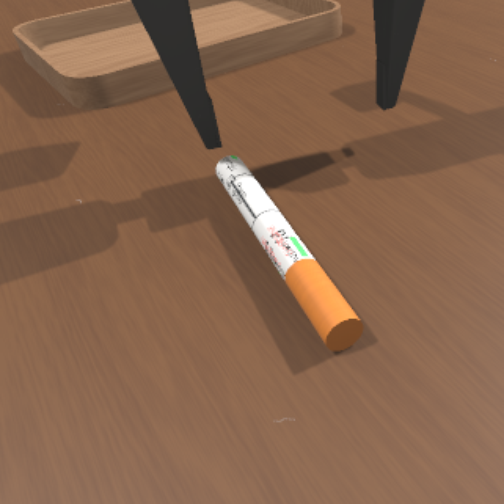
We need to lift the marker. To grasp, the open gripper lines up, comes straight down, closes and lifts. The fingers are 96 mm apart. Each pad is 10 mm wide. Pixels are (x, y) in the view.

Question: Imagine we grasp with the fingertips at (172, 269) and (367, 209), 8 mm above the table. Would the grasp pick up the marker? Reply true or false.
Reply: true
